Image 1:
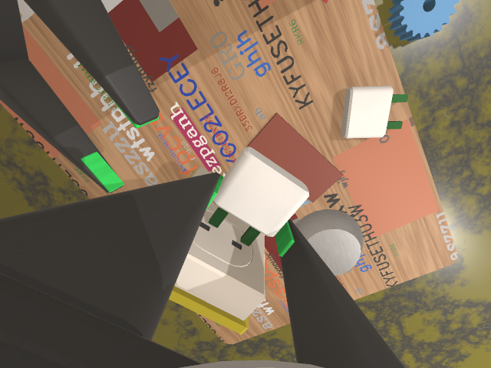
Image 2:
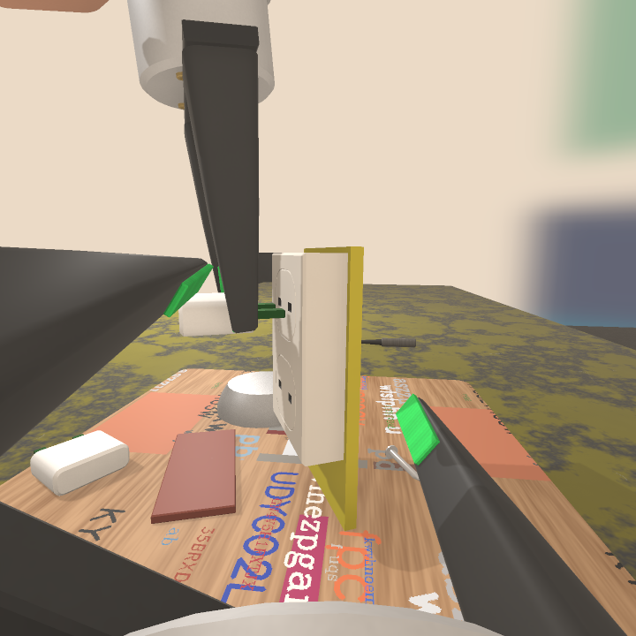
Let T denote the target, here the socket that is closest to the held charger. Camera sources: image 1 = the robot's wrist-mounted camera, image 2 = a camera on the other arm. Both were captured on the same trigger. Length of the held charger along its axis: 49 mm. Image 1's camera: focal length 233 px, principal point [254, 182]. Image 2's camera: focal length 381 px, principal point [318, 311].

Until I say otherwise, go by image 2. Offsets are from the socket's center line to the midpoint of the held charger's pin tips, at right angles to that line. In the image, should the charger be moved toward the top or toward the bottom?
Top
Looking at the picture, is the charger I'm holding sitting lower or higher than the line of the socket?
lower
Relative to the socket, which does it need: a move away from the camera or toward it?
toward
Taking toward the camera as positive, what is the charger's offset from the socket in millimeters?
-4.3 mm
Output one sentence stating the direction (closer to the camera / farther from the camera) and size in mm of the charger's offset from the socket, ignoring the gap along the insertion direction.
The charger is 4.3 mm farther from the camera.
